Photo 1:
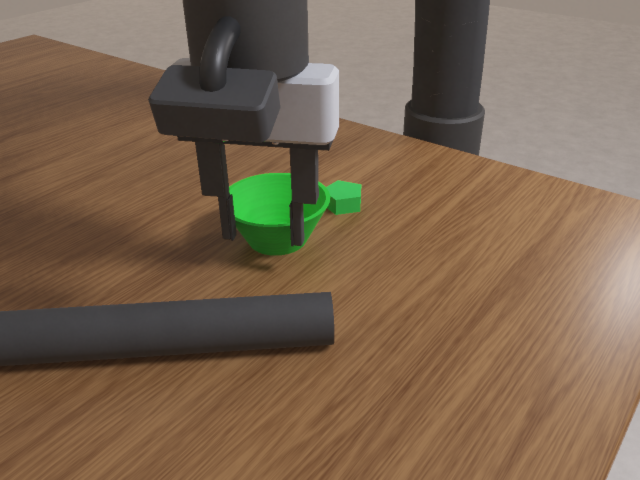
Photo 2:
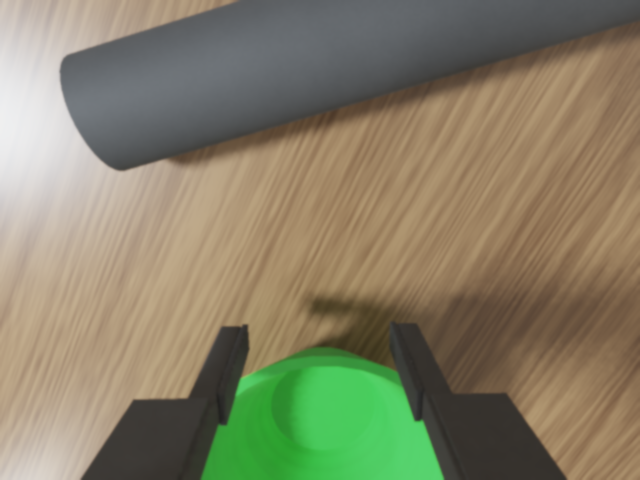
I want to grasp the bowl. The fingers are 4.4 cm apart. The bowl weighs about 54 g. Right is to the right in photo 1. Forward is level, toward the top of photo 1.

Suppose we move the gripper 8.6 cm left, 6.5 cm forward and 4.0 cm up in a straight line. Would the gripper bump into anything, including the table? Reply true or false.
true
